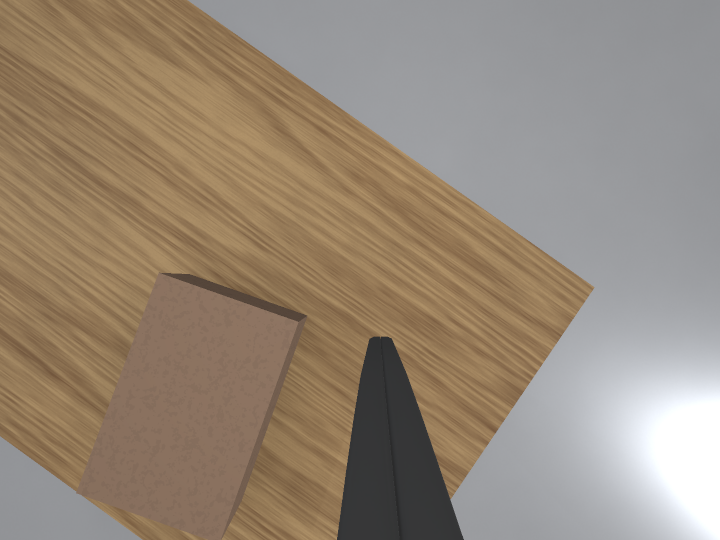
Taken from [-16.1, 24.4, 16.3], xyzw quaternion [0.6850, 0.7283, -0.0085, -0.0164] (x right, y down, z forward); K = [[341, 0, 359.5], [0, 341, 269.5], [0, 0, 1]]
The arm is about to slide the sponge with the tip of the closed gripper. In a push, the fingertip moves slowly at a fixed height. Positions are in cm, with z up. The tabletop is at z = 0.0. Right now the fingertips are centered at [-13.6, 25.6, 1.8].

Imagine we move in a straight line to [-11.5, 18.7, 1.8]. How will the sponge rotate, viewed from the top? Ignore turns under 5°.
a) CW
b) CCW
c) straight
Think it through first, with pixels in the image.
The push goes from [380, 342] to [214, 383].
In the image, it goes mostly left.
The center of mass is at [203, 395]. Projected to the push's height, it's at [198, 399].
The push's line passes above the center of mass.
Pushing left, above the center of mass, turns it counterclockwise.
Answer: b
